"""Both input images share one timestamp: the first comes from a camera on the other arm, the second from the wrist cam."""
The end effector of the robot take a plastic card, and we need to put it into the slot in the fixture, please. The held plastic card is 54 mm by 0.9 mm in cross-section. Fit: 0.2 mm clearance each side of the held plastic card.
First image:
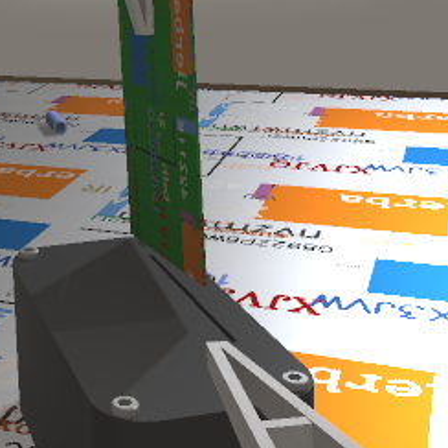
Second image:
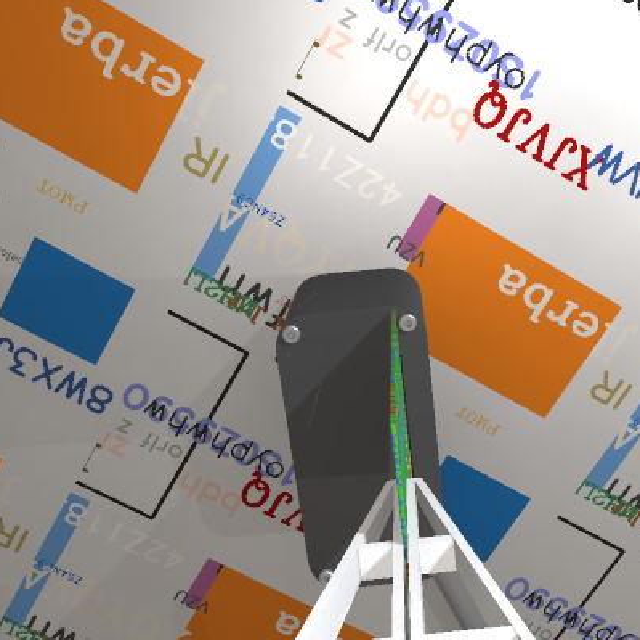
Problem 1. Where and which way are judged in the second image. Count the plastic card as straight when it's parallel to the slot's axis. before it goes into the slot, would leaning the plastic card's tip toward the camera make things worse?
no
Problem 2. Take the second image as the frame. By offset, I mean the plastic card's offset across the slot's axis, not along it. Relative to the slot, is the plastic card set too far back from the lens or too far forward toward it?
Too far forward toward the lens, 15.2 mm.
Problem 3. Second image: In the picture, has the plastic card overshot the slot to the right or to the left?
It has overshot to the left.
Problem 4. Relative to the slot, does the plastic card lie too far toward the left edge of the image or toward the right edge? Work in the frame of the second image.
It lies too far toward the left edge.
